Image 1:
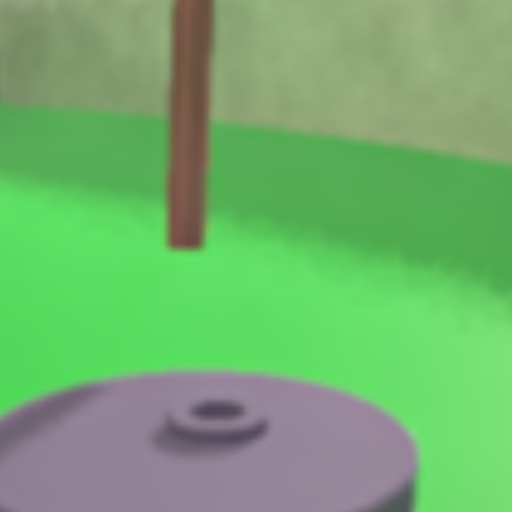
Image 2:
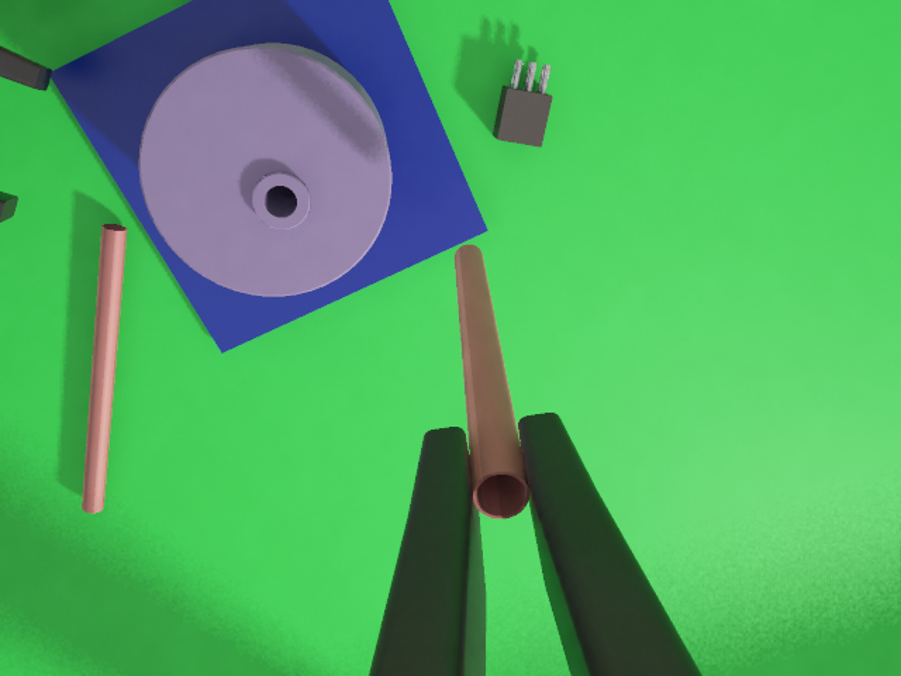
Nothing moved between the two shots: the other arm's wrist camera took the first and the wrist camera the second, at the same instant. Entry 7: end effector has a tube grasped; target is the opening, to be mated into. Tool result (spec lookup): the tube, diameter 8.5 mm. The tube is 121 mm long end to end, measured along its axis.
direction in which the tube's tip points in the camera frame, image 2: [0.00, -0.39, 0.92]
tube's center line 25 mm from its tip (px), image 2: (472, 286)
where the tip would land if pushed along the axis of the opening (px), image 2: (462, 243)
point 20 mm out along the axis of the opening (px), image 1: (216, 297)
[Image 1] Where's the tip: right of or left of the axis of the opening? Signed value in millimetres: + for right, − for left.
-5.5
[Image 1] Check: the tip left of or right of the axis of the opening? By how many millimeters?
5.5 mm left
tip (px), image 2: (468, 258)
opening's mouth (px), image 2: (280, 201)
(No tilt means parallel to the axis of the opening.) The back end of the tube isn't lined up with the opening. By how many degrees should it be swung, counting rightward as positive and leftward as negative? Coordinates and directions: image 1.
-2.5°
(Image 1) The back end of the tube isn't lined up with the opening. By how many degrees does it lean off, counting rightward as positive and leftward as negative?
+2.5°
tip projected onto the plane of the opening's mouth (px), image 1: (186, 321)
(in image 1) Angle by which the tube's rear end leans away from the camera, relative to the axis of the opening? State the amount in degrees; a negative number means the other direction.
-4.3
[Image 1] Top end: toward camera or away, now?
toward
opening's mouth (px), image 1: (217, 410)
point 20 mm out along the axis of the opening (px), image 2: (273, 217)
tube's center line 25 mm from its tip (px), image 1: (189, 132)
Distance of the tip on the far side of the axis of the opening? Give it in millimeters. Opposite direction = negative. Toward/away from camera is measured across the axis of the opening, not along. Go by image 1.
56.9
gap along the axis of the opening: 16.7 mm
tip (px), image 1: (185, 246)
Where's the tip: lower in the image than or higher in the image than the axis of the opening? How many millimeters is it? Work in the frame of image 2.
14.2 mm lower
